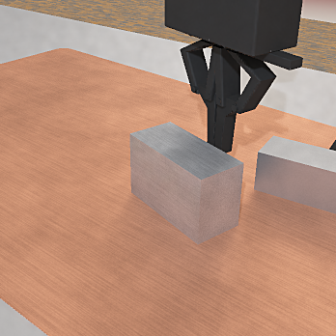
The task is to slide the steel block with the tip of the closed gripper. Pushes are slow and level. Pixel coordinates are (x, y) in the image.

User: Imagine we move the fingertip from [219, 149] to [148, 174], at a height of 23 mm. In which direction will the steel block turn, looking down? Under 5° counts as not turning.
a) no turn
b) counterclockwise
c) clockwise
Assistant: b
